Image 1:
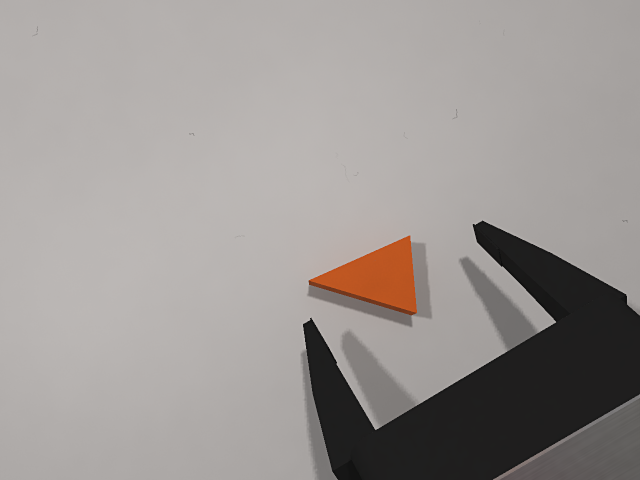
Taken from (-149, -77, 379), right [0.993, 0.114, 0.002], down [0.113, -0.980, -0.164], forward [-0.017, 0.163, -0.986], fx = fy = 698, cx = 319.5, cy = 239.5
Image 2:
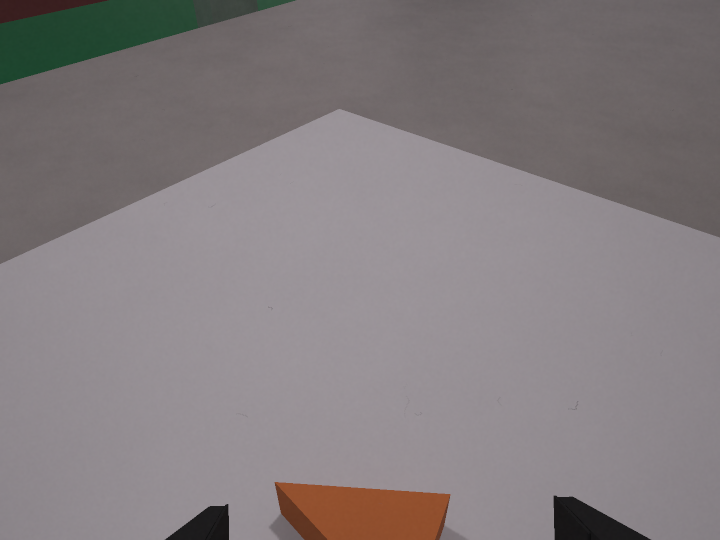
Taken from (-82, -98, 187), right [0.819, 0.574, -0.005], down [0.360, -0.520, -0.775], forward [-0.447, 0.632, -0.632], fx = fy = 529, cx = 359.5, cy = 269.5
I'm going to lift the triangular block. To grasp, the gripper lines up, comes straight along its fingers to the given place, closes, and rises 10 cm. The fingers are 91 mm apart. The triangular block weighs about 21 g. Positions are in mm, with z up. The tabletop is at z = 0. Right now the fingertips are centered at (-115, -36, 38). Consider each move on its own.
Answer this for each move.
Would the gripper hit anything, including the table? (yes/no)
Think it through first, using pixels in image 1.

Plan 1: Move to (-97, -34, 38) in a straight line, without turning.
Path of the gripper's tip: (395, 278) to (432, 278)
Height above the table: 38 mm to 38 mm
Nothing is in the way.
Answer: no

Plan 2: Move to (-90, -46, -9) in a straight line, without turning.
Path of the gripper's tip: (395, 278) to (430, 311)
Height above the table: 38 mm to -9 mm
After 40 mm, a finger hits the table at (351, 353).
Answer: yes
